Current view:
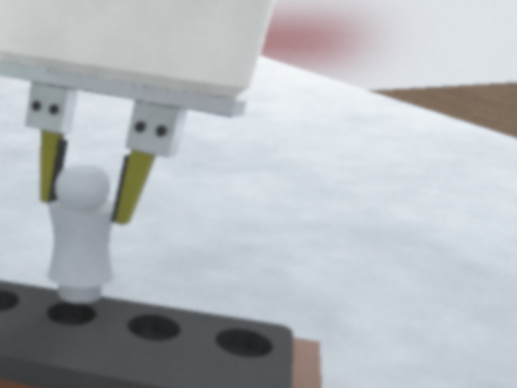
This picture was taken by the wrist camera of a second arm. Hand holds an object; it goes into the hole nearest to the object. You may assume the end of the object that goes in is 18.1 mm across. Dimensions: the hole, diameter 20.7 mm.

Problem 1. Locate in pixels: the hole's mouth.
(71, 313)
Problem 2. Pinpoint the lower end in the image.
(79, 294)
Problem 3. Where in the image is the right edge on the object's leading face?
(100, 295)
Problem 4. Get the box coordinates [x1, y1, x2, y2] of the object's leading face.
[59, 287, 100, 302]
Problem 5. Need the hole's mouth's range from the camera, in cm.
27.4 cm
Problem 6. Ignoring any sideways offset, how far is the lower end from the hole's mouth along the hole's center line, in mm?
6.1 mm
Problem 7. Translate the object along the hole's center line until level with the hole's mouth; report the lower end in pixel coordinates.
(79, 307)
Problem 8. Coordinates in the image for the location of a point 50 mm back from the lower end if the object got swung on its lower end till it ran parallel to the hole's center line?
(85, 178)
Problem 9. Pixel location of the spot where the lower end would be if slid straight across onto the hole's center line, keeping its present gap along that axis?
(71, 300)
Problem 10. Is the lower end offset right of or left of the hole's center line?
right
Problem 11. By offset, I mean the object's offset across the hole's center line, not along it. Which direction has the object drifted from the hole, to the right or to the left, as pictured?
It has drifted to the right.
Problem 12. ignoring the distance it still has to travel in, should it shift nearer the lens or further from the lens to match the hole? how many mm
nearer the lens, 5.0 mm
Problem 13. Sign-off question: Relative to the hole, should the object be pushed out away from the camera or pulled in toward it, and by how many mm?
In toward the camera, 5.0 mm
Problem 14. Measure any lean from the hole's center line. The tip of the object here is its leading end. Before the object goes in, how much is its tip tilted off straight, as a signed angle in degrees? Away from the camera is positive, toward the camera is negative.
-6°
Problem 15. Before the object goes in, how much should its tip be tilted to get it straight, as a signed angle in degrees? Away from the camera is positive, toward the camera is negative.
+6°
